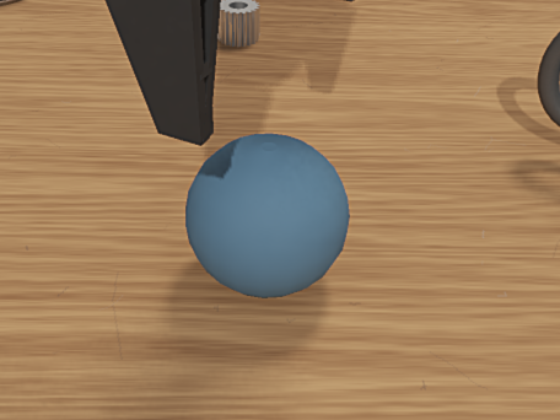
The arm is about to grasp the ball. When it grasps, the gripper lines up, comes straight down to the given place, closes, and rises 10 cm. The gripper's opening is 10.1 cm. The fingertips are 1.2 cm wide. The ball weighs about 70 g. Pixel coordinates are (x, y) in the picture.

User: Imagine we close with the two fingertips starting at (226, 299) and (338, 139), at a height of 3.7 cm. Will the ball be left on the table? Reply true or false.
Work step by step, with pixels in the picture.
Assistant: Way in: clear.
The fingers overlap it by 2.3 cm from their tips.
Width at the pads: 5.7 cm
Once gripped, the pads press on it about 15° from head-on.
Weight: about 70 g
Center of mass: (267, 215), 0.9 cm horizontally from the middle of where it's gripped
The pads can hold that.
Answer: false
